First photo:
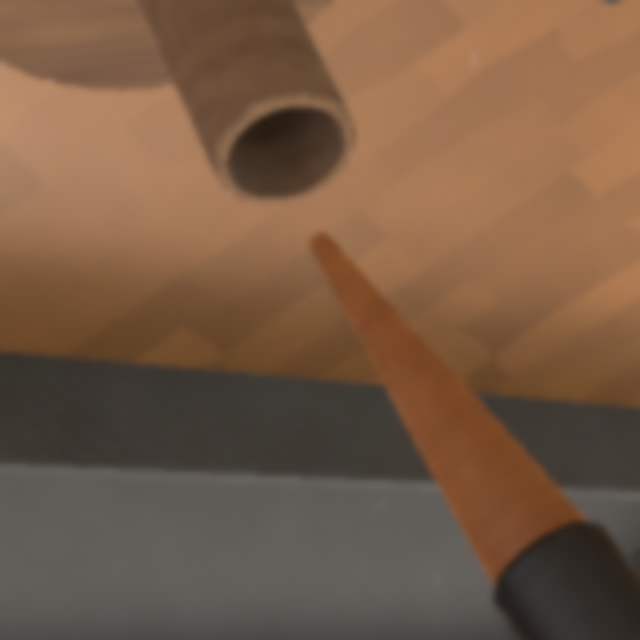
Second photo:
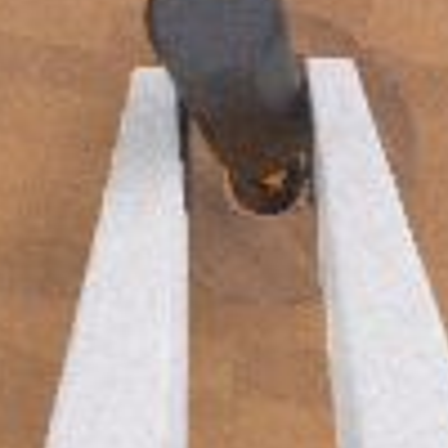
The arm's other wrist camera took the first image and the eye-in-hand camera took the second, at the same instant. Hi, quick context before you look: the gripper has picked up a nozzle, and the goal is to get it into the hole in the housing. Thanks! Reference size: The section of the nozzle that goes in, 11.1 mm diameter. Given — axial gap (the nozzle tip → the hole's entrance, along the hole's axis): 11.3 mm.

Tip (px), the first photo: (317, 239)
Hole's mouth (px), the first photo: (286, 153)
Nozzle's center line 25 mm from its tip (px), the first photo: (450, 426)
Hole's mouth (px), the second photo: (266, 177)
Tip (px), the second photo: (274, 179)
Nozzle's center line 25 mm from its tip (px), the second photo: (265, 153)
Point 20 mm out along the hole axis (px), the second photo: (268, 185)
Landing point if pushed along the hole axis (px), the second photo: (273, 175)
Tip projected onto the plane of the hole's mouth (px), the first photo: (281, 161)

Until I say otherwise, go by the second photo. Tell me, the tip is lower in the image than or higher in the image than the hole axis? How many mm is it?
Higher, 0.3 mm

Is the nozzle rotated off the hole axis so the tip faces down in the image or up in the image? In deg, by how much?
Down, 12°

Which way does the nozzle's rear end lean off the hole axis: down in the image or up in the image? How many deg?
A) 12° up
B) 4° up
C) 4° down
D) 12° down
A

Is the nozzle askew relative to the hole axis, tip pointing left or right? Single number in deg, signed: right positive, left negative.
4

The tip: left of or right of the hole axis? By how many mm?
Right, 1.1 mm

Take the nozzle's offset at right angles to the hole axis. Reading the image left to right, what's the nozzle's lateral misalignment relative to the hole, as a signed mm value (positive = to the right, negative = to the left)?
+1.1 mm

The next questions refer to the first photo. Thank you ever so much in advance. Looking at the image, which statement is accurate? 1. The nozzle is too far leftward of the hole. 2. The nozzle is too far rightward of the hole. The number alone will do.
1

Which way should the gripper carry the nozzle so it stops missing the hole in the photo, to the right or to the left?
It should carry it to the right.
